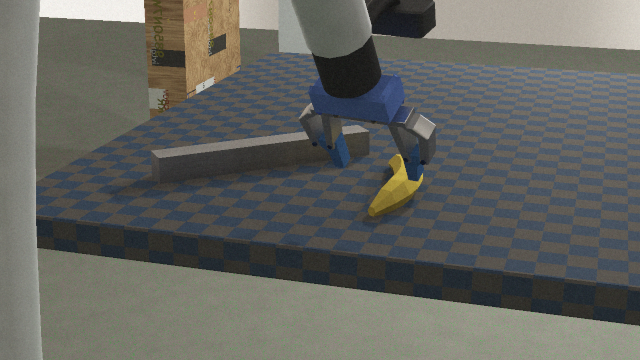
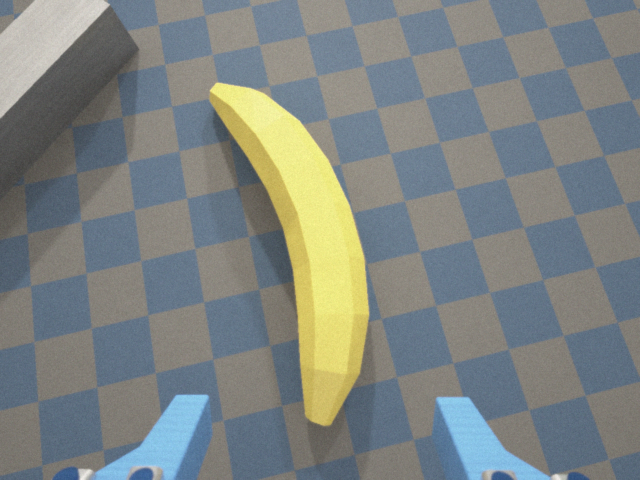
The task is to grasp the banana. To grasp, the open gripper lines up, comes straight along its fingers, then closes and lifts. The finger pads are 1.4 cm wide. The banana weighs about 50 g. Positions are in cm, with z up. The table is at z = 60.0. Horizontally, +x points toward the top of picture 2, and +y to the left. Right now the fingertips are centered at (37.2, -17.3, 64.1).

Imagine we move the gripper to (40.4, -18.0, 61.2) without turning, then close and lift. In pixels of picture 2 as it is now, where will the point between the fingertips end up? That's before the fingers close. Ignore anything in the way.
(341, 306)

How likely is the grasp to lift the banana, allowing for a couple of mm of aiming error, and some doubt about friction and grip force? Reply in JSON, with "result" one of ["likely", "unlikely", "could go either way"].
{"result": "could go either way"}
